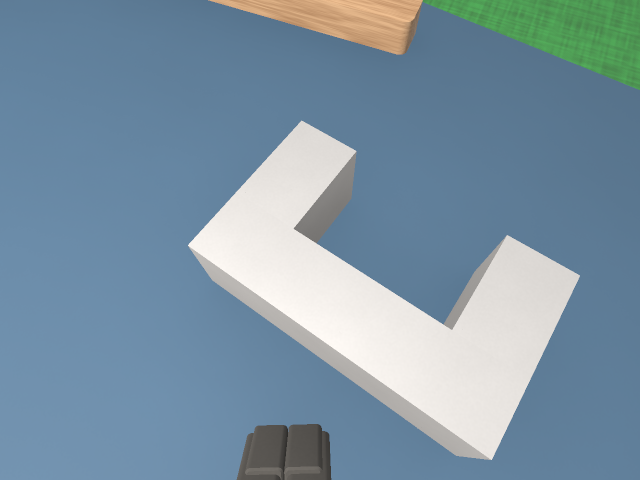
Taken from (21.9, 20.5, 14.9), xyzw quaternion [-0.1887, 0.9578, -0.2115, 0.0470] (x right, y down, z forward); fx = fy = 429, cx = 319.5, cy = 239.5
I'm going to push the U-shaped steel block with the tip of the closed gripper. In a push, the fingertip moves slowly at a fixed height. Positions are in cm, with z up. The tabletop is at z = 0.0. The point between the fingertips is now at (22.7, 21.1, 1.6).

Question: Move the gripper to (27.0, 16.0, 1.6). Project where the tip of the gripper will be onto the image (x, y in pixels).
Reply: (235, 242)

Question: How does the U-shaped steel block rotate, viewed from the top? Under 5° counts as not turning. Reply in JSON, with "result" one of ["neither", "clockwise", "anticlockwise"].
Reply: {"result": "clockwise"}
